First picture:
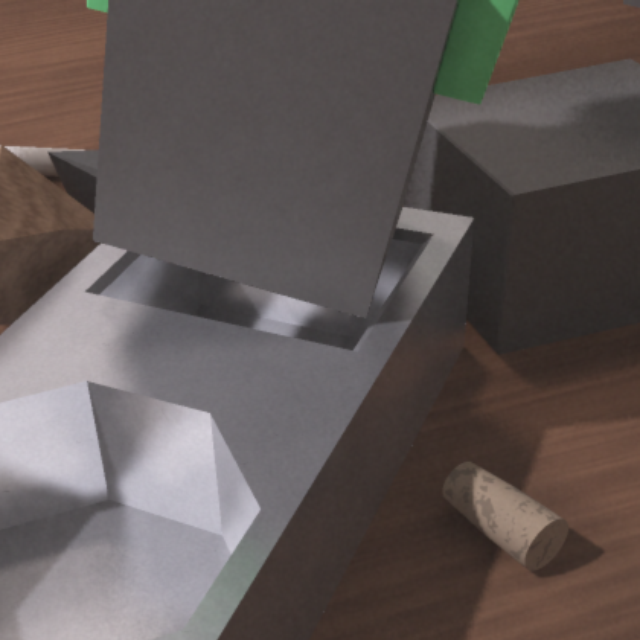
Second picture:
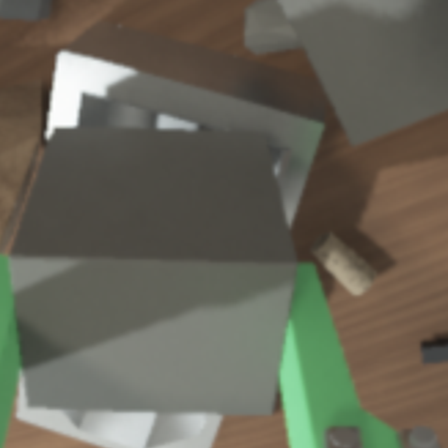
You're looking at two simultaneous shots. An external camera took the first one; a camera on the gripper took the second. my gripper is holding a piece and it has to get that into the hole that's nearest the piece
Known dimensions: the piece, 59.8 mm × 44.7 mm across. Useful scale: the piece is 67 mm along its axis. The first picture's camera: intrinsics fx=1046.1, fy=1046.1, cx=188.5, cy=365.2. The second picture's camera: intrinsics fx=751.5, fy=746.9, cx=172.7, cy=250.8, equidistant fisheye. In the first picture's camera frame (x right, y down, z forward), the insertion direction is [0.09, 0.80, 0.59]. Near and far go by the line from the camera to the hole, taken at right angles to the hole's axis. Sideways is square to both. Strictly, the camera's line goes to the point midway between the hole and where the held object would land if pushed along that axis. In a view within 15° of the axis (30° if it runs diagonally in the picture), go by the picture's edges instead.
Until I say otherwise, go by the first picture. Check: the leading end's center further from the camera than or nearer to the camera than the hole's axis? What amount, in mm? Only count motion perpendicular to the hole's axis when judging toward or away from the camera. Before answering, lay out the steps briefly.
The first picture: leading end at (254, 227), hole at (261, 262)
The second picture: leading end at (156, 196), hole at (168, 189)
Let g be the gap along the axis, d the offset away from the first picture's camera, and s the offset to the right in the first picture
s ≈ -1.2 mm
In the first picture it looks 8.0 mm out along the axis: 0.86 g + 0.51 d = 8.0
In the second picture it looks 3.3 mm out along the axis: 0.5 g - 0.68 d - 0.53 s = 3.3
Solving: g = 8.1 mm, d = 2.0 mm
Final answer: further, 2.0 mm

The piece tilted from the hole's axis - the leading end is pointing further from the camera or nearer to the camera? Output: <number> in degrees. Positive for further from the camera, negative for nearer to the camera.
4

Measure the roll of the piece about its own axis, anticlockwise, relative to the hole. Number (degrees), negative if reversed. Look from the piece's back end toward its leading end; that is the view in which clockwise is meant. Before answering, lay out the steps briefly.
Across its leading end, its midline runs from (131, 193) to (382, 262)
Matched to the hole, that would run from (141, 183) to (376, 274)
So it's rolled about 10° anticlockwise
Final answer: 10
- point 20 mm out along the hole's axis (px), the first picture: (257, 182)
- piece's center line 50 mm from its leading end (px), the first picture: (294, 10)
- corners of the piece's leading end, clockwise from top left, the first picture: (163, 151), (398, 214), (363, 318), (95, 241)
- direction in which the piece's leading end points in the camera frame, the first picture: [-0.11, 0.75, 0.65]
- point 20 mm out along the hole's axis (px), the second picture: (152, 221)
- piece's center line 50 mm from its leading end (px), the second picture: (152, 297)
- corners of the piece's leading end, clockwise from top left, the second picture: (55, 126), (262, 132), (249, 260), (61, 254)
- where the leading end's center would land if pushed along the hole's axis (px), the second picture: (163, 184)
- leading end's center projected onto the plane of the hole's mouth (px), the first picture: (256, 258)
